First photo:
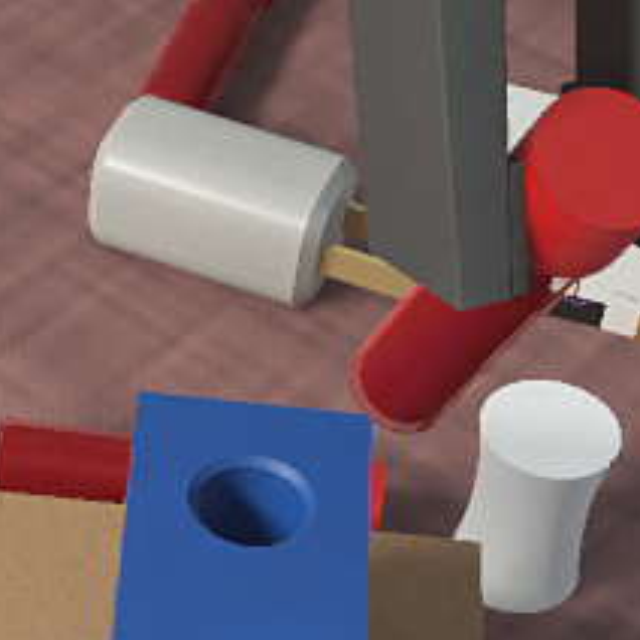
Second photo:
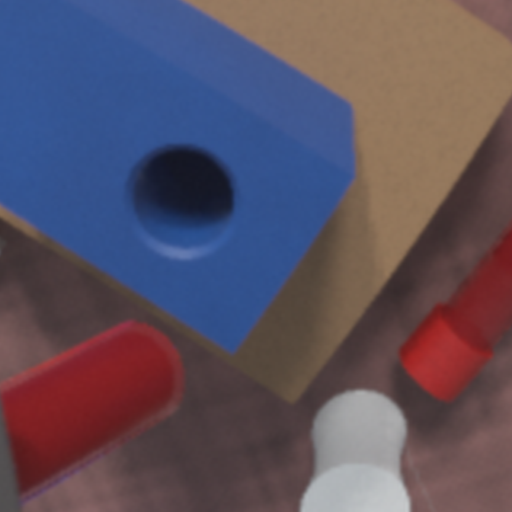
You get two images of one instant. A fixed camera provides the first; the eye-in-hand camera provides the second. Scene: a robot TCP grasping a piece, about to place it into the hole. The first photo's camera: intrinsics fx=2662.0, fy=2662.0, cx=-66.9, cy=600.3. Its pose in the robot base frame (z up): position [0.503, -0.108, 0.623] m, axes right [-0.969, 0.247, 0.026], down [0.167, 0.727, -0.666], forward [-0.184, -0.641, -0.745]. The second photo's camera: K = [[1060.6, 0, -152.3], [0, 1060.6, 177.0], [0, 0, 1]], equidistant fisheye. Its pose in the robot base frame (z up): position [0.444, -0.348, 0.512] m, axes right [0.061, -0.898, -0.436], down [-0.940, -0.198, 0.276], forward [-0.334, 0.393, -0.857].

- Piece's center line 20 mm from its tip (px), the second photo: [48, 423]
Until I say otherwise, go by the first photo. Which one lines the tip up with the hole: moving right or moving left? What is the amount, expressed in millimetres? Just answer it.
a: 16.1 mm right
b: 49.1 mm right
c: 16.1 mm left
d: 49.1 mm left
c
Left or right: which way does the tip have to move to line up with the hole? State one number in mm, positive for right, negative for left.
-16.1
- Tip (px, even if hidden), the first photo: [399, 385]
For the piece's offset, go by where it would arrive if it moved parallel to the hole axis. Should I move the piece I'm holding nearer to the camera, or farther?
I should move it nearer.
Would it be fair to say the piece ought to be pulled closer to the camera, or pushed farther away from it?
pulled
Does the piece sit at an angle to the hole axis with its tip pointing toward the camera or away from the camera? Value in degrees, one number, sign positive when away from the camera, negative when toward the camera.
21
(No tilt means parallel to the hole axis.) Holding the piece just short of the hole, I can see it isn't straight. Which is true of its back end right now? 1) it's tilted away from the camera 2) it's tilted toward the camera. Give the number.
2
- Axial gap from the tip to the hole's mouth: 16.1 mm
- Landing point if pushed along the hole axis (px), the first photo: [380, 472]
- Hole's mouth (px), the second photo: [182, 201]
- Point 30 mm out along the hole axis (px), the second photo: [142, 279]
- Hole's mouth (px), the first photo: [251, 500]
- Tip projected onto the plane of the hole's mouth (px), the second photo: [166, 321]
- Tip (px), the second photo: [146, 368]
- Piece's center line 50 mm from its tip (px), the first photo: [551, 218]
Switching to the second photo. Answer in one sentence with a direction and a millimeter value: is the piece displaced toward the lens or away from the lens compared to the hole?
It is displaced 17.9 mm away from the lens.
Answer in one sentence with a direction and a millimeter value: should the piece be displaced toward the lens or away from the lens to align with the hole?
It should be displaced 17.9 mm toward the lens.
